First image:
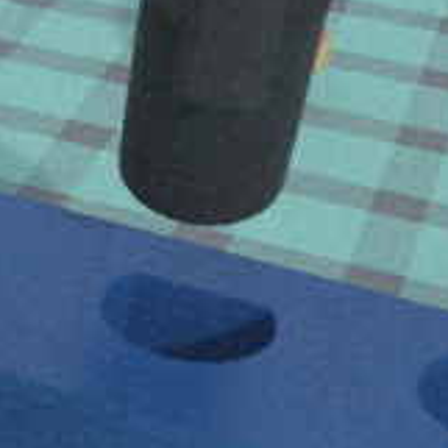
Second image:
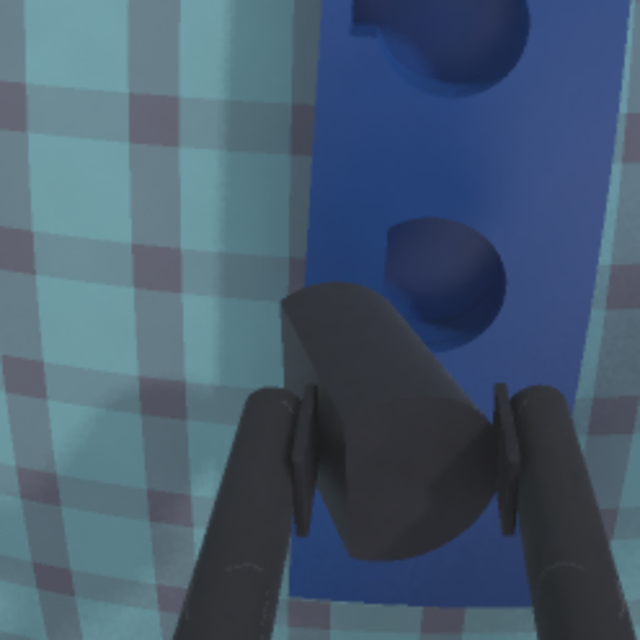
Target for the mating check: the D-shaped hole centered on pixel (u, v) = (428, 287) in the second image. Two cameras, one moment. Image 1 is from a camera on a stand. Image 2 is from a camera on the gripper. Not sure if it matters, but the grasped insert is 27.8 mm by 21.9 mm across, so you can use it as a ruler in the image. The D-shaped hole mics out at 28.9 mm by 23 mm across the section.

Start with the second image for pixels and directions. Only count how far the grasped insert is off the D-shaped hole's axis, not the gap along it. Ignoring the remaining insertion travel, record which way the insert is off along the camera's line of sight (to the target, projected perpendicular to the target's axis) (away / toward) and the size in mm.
Away, 5.1 mm

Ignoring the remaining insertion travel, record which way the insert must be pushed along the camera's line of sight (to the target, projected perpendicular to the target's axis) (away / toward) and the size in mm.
Toward, 5.1 mm

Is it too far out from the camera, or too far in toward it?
Too far out from the camera, 5.1 mm.

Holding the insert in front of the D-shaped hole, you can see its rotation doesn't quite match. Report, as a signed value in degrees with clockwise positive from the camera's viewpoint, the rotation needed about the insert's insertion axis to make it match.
+4.8 degrees

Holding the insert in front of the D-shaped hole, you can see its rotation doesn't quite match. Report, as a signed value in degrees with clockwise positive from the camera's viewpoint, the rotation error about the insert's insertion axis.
-4.8 degrees

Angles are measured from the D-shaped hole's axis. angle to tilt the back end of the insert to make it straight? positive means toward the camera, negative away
-3.2°

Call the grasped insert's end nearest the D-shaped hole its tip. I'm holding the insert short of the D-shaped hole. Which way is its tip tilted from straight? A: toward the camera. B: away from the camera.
B

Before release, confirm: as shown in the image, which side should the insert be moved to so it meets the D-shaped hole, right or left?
Right

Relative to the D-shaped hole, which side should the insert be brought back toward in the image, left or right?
Right

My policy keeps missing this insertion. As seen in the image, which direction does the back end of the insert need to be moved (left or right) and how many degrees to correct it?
Left, 18.4 degrees

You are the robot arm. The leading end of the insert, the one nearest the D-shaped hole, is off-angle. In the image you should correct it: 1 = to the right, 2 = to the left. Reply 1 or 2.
1
